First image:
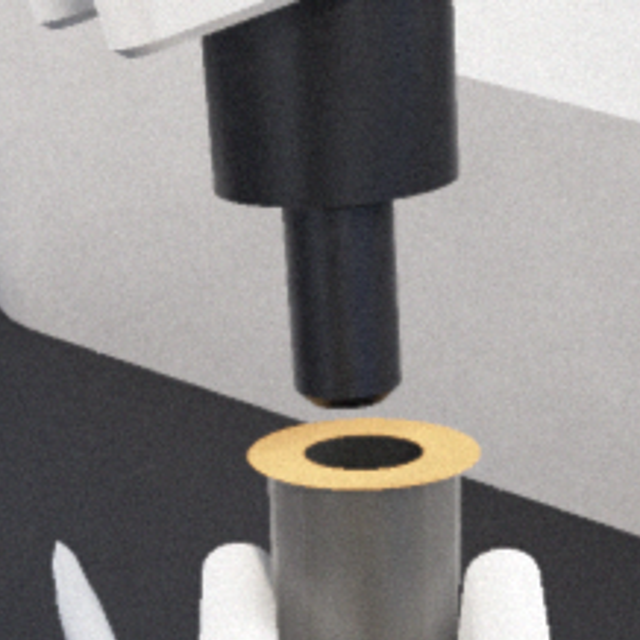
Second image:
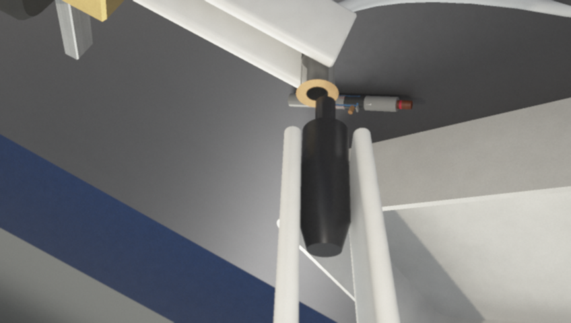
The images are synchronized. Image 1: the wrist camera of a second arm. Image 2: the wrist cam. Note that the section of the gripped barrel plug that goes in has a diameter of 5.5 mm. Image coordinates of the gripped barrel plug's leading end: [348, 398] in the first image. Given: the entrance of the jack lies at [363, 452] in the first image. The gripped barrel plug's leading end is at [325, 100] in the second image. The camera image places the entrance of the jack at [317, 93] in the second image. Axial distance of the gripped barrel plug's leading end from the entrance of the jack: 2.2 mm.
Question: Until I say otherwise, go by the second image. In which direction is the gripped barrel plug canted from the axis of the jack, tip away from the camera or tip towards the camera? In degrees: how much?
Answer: 3° away
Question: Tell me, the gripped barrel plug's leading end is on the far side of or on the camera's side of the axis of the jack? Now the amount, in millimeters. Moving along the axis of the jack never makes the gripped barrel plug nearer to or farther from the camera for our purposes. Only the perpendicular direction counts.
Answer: 0 mm
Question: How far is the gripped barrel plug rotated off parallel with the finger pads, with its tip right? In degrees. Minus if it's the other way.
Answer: 1
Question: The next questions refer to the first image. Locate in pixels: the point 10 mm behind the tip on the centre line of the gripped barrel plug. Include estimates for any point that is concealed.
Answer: [337, 201]
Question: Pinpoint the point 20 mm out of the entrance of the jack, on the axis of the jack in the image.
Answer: [358, 40]
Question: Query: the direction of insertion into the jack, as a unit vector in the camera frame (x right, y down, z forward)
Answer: [0.03, 0.91, 0.42]
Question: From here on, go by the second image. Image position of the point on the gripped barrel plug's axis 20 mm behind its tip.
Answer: [325, 160]
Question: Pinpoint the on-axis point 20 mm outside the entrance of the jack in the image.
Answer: [315, 154]
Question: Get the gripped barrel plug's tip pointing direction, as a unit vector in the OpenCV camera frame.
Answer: [0.05, -0.82, 0.56]
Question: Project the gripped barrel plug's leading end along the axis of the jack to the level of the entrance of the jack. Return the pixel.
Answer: [325, 94]
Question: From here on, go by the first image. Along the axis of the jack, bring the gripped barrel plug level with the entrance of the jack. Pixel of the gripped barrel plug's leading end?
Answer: [349, 440]
